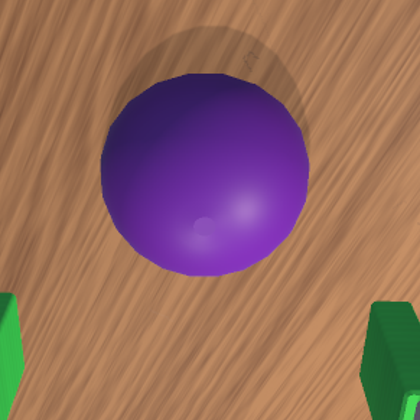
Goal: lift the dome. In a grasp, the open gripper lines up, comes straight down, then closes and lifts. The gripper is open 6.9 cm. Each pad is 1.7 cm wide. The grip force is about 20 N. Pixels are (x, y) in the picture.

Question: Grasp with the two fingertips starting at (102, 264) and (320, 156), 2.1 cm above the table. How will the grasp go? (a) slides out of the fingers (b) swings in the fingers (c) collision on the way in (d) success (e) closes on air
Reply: a
